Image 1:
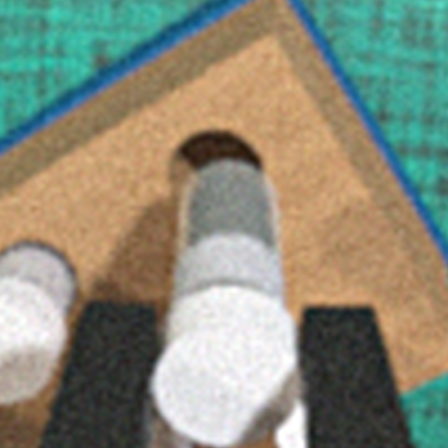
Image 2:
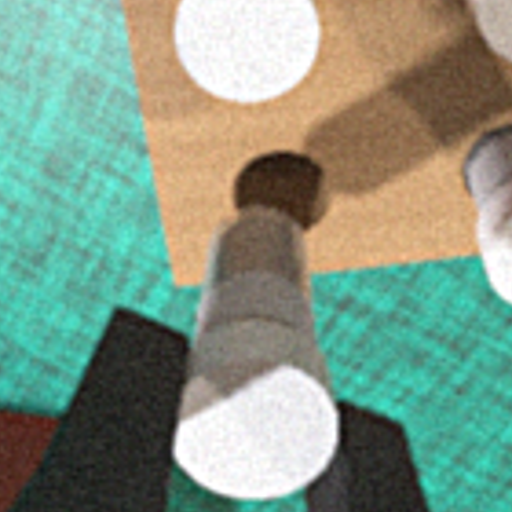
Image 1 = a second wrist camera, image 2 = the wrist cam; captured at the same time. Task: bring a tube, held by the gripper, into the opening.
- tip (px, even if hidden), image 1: [229, 202]
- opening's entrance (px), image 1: [215, 175]
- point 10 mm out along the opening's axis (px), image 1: [211, 196]
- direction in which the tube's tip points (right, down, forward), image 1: [0.01, -0.59, 0.81]
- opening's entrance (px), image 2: [282, 194]
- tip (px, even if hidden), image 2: [257, 250]
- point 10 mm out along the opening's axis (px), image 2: [282, 227]
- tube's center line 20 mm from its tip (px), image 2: [256, 315]
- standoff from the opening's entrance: 16.5 mm
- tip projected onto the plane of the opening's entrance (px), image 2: [259, 194]
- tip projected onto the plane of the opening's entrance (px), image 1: [235, 167]
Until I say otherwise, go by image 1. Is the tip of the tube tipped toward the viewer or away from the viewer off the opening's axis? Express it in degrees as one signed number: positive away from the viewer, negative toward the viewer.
-7
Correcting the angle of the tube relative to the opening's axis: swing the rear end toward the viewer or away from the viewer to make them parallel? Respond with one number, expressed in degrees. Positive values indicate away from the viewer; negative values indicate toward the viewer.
-7
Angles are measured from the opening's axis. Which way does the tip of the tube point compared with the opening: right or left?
Left
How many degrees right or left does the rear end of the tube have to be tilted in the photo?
5° left.
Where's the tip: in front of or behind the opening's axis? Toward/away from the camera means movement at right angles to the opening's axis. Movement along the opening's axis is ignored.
in front
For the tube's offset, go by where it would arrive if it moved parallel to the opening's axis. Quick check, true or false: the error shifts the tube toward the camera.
True
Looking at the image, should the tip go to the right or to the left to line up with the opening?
left
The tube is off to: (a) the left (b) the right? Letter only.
b
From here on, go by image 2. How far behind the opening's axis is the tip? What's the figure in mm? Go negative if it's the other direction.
0.0
